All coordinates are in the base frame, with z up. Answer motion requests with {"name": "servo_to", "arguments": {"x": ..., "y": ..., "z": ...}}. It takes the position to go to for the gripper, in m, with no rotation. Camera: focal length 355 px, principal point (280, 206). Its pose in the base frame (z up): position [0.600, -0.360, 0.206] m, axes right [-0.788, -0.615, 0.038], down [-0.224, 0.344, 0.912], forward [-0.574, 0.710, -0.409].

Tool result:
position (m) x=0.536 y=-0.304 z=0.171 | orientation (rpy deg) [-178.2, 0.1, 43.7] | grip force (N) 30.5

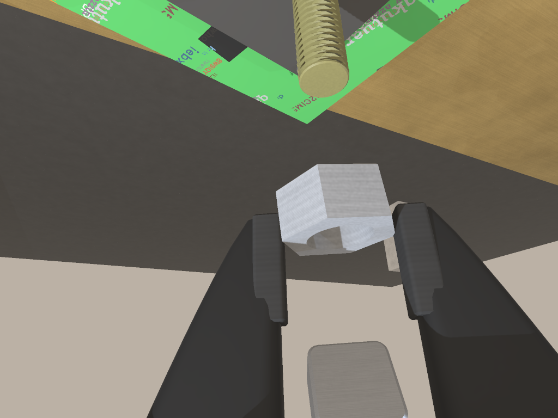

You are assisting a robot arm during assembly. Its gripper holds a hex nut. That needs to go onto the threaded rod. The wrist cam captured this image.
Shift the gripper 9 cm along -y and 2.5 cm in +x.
{"name": "servo_to", "arguments": {"x": 0.561, "y": -0.394, "z": 0.171}}
